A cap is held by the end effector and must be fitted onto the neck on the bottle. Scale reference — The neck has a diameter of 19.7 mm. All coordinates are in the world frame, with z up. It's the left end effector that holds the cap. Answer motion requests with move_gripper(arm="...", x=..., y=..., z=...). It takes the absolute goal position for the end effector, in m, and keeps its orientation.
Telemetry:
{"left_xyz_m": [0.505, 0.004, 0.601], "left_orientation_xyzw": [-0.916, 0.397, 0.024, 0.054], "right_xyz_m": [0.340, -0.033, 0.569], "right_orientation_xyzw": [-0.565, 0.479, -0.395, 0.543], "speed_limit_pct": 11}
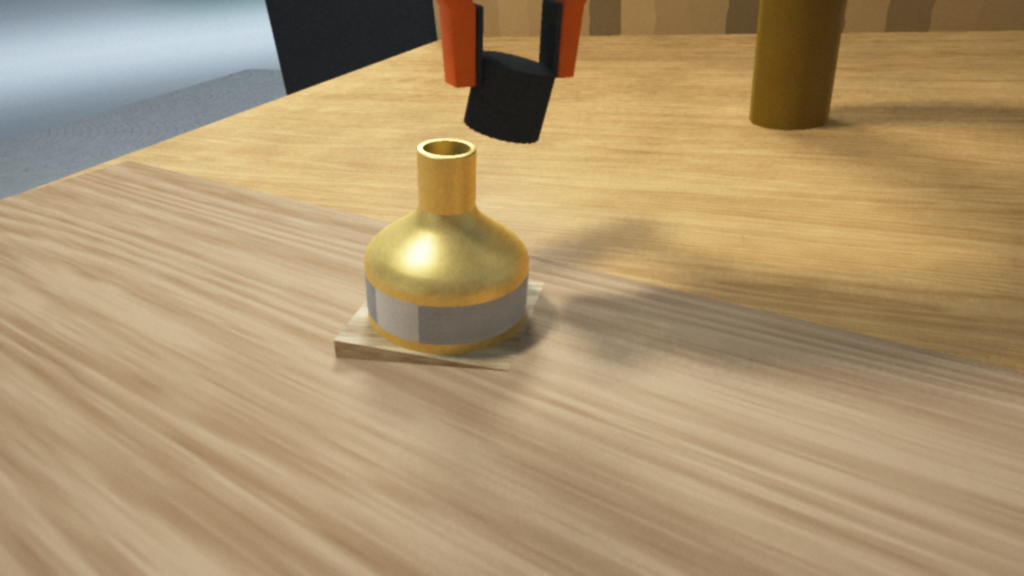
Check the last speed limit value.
11%

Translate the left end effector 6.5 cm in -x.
move_gripper(arm="left", x=0.440, y=0.004, z=0.601)
